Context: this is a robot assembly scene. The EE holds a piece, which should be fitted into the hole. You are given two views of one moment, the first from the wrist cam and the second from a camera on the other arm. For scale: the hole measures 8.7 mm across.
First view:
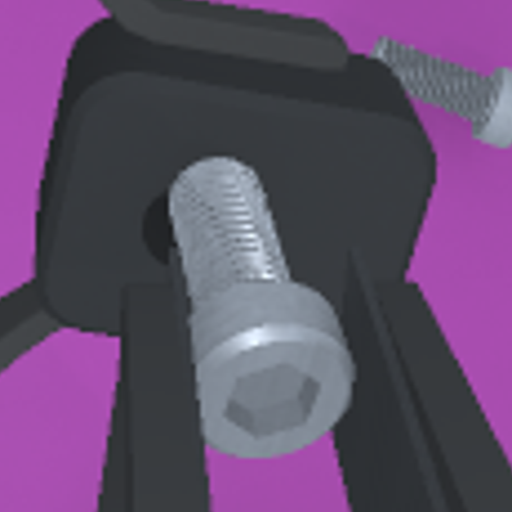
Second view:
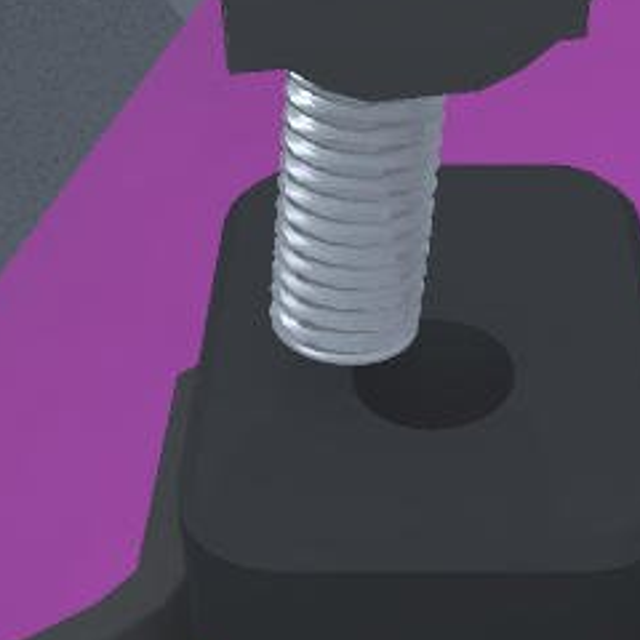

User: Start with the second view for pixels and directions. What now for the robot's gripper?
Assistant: Tilt the piece's back end 6.4 degrees left and 5.8 degrees towards the camera, pivoting on its tip. Shift the piece 4.6 mm right and 0.8 mm towards the camera. Then slide it straight in.
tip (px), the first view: [214, 195]
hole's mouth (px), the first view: [191, 227]
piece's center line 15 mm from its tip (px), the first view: [244, 301]
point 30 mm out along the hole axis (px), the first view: [219, 419]
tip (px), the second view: [344, 323]
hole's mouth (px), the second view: [433, 372]
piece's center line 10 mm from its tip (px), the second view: [359, 157]
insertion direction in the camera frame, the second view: [0.01, 0.82, 0.57]
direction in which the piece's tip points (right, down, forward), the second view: [-0.09, 0.87, 0.48]
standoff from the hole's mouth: 2.8 mm
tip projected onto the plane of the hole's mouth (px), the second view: [346, 364]
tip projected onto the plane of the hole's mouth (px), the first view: [211, 181]
